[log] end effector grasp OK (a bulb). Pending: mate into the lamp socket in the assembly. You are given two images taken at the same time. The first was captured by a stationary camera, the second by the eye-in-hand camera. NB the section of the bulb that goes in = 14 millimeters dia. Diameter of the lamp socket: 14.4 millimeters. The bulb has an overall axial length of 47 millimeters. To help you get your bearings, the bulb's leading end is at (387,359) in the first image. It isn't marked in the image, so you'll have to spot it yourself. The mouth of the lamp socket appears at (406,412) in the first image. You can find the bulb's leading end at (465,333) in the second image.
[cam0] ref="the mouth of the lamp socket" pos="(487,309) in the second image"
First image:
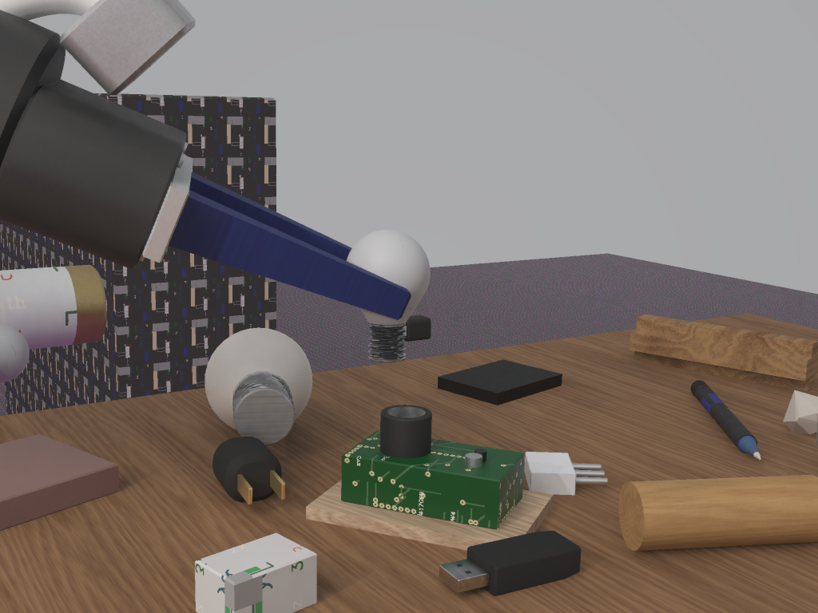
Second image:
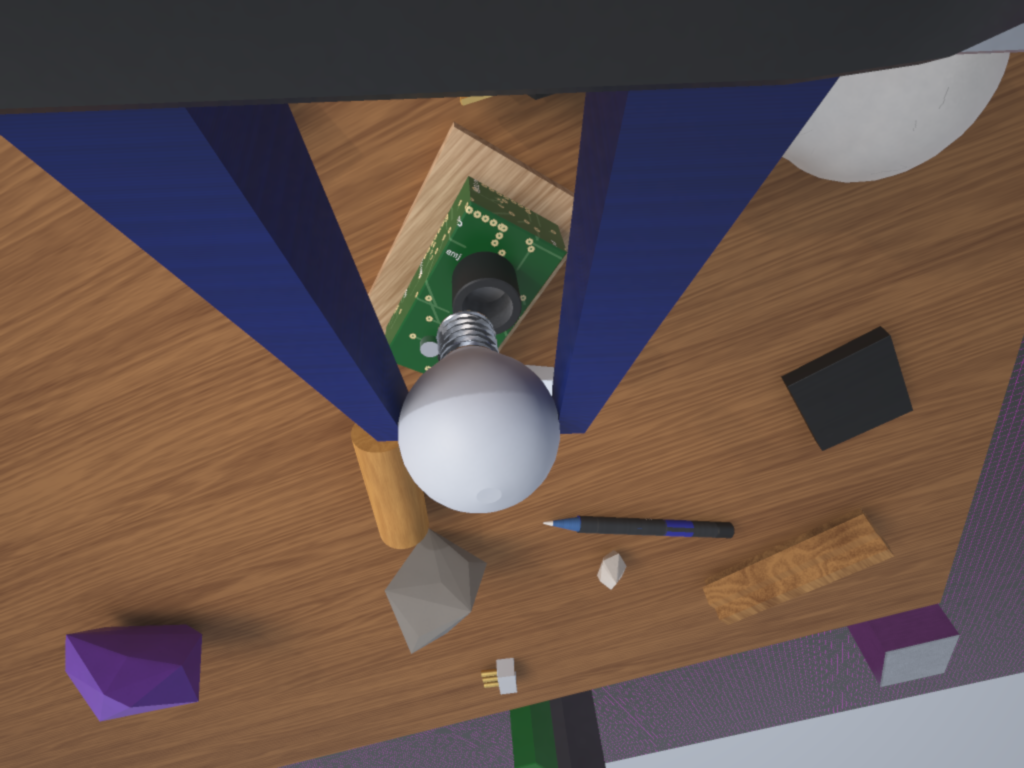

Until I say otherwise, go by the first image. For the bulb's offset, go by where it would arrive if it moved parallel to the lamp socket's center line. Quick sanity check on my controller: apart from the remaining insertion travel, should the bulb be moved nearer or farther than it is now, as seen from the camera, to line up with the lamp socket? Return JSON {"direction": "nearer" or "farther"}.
{"direction": "farther"}
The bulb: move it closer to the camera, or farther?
Farther
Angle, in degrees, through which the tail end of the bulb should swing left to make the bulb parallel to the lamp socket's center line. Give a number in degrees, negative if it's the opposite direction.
-1
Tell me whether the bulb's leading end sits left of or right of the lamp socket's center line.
left
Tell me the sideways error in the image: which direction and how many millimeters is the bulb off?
Left, 7.7 mm
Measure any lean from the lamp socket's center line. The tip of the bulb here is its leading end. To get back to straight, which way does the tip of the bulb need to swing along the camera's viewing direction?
Away from the camera
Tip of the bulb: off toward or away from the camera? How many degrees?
Toward, 3°
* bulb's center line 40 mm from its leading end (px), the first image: (387,250)
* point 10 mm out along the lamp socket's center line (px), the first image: (407,386)
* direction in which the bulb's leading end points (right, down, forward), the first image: [-0.01, 0.99, 0.15]
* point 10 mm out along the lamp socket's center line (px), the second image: (489,330)
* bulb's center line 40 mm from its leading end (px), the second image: (484,462)
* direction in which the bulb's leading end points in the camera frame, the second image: [-0.15, -0.66, 0.74]
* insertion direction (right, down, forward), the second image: [-0.09, -0.67, 0.74]
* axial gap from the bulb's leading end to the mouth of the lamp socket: 22.5 mm
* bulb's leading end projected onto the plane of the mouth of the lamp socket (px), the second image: (463,283)
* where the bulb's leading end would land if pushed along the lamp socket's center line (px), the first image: (385,417)
